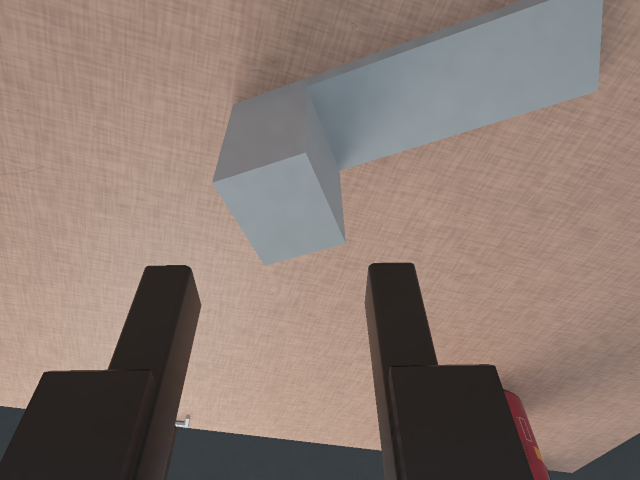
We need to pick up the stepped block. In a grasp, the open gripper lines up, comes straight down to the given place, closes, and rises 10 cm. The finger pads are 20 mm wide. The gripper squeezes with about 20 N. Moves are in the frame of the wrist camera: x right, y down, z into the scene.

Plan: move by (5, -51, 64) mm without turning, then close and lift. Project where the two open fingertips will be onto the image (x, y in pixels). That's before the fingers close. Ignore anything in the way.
(247, 158) and (363, 157)

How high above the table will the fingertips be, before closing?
22 mm

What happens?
A finger hits the stepped block on the way in.

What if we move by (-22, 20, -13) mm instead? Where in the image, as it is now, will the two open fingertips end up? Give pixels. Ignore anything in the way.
(105, 363) and (291, 360)

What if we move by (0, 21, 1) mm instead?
(198, 352) and (365, 349)

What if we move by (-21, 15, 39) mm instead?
(169, 314) and (301, 312)

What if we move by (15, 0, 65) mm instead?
(269, 271) and (385, 270)

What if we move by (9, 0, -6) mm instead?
(221, 288) and (397, 285)

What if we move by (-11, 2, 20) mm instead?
(180, 287) and (328, 285)

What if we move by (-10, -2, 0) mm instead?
(165, 278) and (334, 276)

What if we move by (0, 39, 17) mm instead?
(210, 393) and (361, 391)
